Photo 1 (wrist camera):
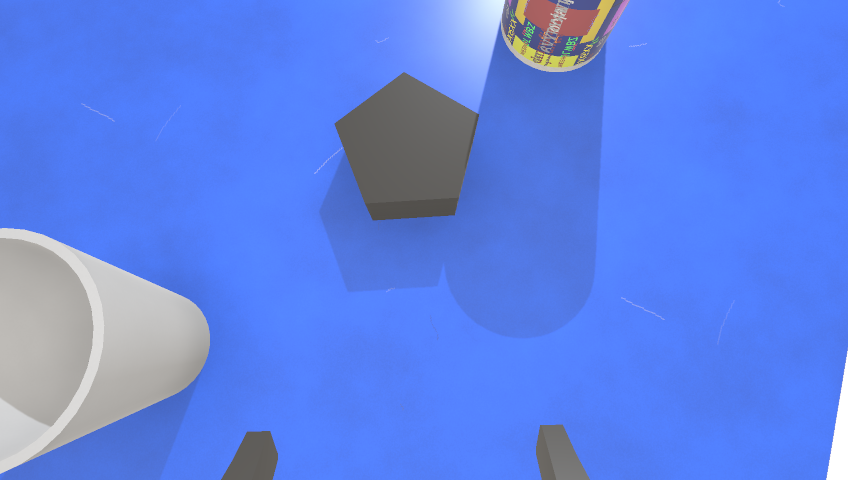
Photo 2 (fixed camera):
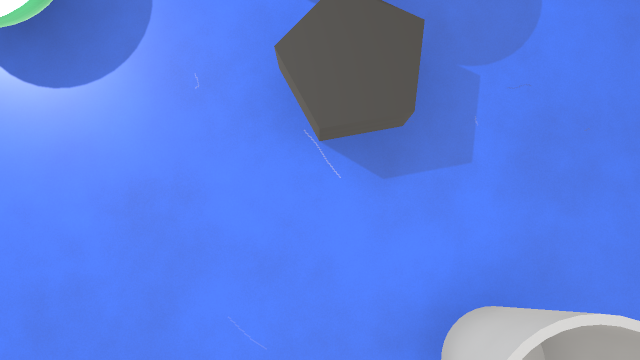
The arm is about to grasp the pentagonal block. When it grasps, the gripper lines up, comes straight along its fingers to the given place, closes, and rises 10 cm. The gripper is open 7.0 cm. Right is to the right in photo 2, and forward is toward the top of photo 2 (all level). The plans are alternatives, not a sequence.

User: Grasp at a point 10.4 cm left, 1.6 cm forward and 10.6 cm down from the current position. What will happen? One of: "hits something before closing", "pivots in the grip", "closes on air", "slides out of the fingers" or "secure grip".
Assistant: secure grip

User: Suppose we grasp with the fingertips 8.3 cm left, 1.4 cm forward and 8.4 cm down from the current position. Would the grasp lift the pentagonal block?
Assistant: No.
